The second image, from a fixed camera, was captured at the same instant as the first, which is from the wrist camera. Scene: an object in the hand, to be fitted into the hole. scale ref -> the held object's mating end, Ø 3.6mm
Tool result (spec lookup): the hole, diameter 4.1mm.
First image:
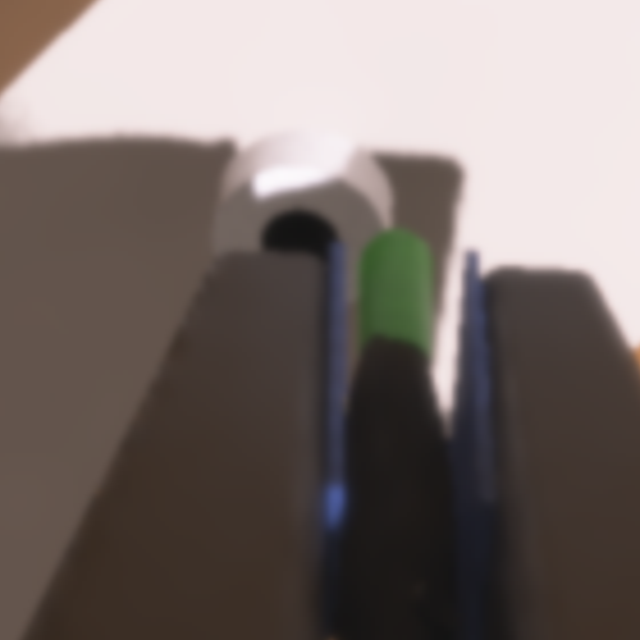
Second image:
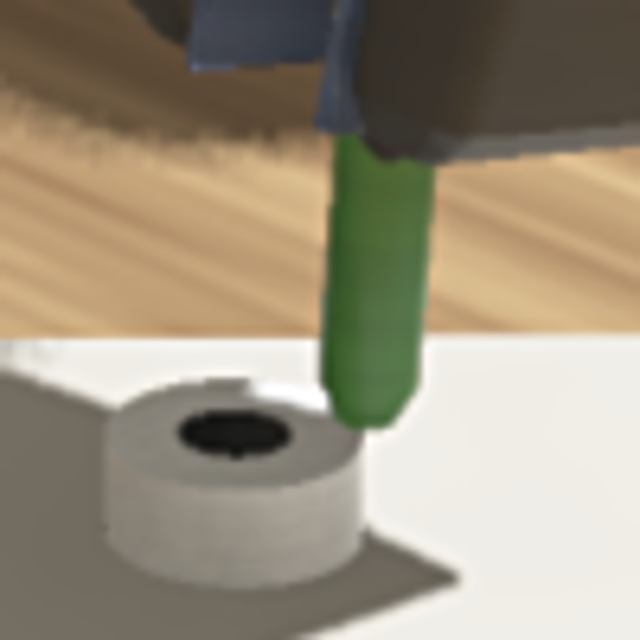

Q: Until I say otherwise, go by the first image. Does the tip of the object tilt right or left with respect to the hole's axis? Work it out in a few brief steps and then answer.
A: Tip at (395, 246)
30 mm back along its center line: (393, 617)
If it were straight, that would be at (358, 635)
The difference has a component of 32.2 px right
At about 23.12 px/mm, that's 32.2 / 23.12 = 1.4 mm
Its tail end leans asin(1.4 / 30) = 3° that way, so its tip points left
Answer: left
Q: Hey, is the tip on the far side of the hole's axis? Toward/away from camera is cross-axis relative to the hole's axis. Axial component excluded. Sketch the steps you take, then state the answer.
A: The first image: tip at (395, 246), hole at (299, 242)
The second image: tip at (365, 417), hole at (234, 433)
Let g be the gap along the axis, d the offset away from the first image's camera, and s the offset to the right in the first image
s ≈ 4.8 mm
In the first image it looks -0.4 mm out along the axis: 0.57 g + 0.82 d - 0.02 s = -0.4
In the second image it looks 0.6 mm out along the axis: 0.9 g - 0.28 d - 0.33 s = 0.6
Solving: g = 1.9 mm, d = -1.7 mm
Answer: no
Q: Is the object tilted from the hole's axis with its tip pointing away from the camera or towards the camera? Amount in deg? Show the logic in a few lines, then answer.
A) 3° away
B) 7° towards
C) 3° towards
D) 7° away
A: If it were straight, the object would be seen about 35° from end-on
It's seen about 32° from end-on
Its tail end leans 35 - 32 = 3° towards the camera, so its tip points away from the camera
Answer: A
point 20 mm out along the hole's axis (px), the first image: (267, 484)
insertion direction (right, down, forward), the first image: [0.11, -0.58, 0.81]
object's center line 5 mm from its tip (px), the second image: (375, 282)
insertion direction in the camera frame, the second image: [0.02, 0.97, 0.25]
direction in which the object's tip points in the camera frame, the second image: [-0.04, 0.97, 0.26]
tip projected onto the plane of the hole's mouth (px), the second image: (364, 469)
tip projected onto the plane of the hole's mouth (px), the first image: (397, 225)
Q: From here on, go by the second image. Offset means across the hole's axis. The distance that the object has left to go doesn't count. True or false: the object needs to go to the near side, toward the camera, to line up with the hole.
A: False
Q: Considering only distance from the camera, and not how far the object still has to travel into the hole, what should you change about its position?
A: Move it farther from the camera
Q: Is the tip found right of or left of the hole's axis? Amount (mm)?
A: 4.5 mm right
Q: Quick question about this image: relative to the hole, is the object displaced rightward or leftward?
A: It's displaced rightward.
